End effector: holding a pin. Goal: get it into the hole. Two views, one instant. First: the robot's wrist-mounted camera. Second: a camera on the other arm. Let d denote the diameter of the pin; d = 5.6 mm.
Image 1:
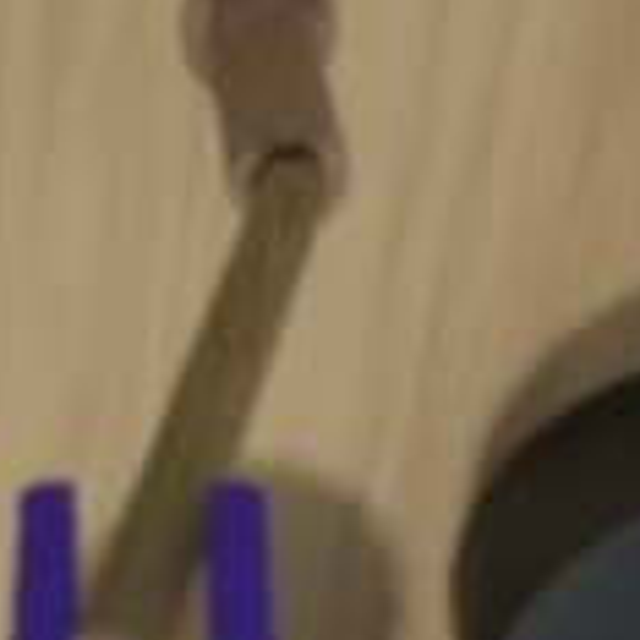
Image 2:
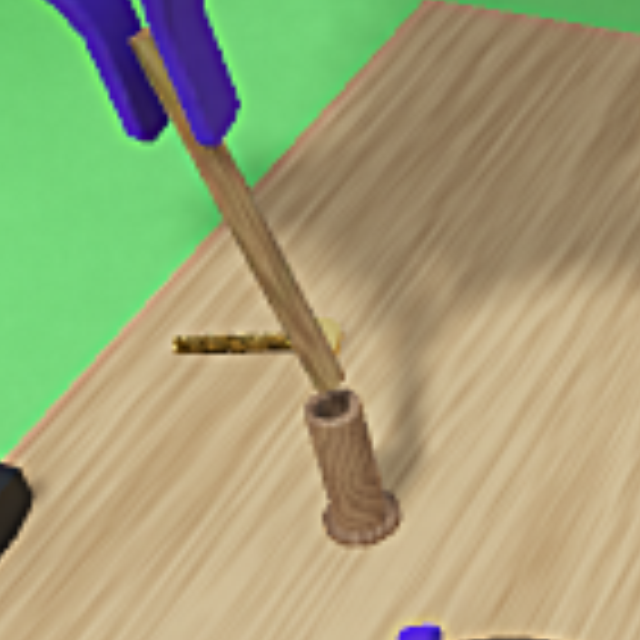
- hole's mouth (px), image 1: (290, 183)
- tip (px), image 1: (294, 191)
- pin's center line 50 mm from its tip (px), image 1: (152, 558)
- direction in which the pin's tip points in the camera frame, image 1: [0.22, -0.54, 0.81]
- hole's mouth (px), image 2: (331, 405)
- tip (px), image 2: (330, 381)
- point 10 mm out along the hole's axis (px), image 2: (319, 359)
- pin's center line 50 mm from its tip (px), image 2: (185, 106)
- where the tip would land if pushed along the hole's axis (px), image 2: (334, 399)
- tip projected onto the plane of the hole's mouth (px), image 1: (289, 166)
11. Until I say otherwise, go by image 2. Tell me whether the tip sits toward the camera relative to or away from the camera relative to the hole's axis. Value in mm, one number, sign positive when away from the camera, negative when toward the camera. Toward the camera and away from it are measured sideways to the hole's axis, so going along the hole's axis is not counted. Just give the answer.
1.4
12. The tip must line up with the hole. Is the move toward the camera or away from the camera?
toward
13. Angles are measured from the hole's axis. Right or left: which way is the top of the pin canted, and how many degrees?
Left, 11 degrees
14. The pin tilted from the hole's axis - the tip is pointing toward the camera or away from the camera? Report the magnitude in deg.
toward, 11 deg
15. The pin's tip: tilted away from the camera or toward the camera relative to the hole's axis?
toward
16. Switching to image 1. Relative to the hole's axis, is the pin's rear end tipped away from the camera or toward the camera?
toward
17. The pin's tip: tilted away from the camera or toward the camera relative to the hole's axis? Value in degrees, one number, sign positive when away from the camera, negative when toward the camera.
7
